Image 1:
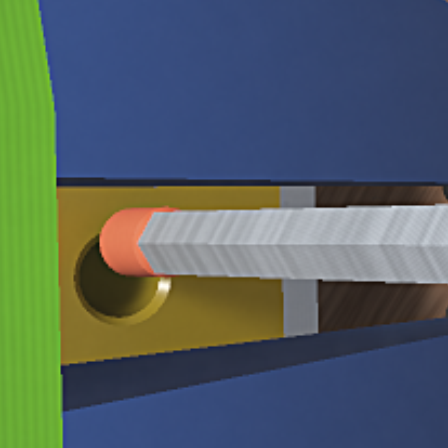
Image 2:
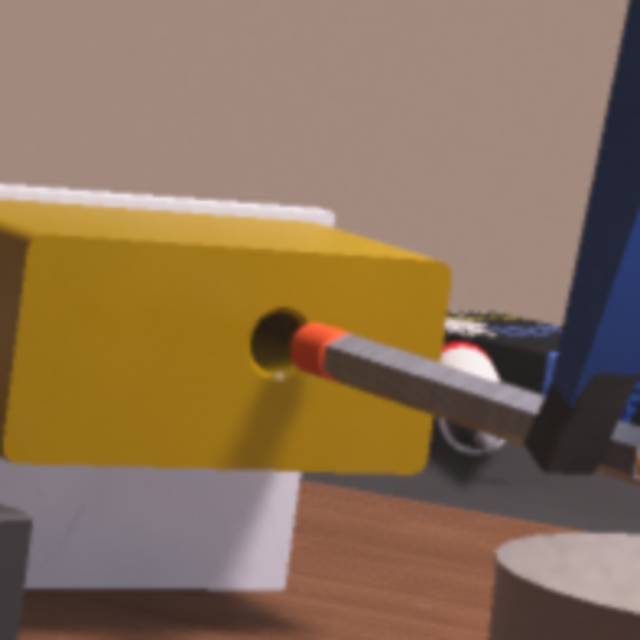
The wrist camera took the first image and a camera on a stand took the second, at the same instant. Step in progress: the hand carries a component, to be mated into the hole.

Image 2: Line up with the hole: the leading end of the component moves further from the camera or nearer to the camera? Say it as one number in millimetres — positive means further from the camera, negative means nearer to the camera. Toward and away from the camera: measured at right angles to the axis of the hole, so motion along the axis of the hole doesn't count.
-3.8
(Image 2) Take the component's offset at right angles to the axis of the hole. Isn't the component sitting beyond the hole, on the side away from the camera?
Yes
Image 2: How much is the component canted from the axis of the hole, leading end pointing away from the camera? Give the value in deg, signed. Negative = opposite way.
0
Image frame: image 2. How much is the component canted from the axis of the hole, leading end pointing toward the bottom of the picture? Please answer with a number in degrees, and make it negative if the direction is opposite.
+1
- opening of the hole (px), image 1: (123, 276)
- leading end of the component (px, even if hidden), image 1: (130, 242)
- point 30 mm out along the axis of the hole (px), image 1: (252, 279)
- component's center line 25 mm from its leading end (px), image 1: (233, 242)
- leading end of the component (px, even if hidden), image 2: (309, 347)
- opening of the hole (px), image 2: (280, 343)
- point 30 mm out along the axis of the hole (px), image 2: (379, 380)
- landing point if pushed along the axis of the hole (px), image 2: (302, 344)
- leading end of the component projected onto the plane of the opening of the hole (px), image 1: (122, 242)
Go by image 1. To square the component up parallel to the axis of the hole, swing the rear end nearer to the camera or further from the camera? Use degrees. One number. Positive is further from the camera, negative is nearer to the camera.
+1
